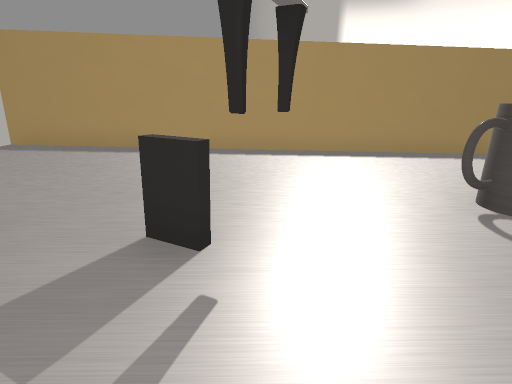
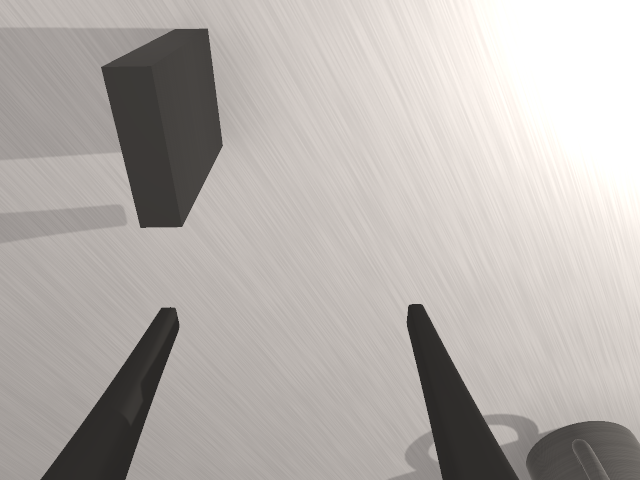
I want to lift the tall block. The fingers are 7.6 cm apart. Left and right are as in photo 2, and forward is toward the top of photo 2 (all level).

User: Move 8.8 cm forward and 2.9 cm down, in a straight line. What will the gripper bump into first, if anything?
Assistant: The tall block
